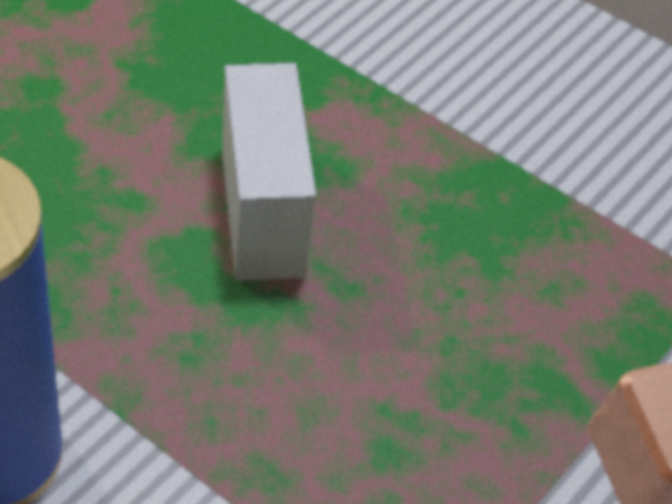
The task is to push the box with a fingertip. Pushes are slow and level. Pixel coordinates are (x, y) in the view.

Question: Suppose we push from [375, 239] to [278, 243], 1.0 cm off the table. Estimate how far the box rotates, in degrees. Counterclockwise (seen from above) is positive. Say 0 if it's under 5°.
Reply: -23

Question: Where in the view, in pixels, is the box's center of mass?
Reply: [265, 171]

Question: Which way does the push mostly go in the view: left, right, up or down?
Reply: left
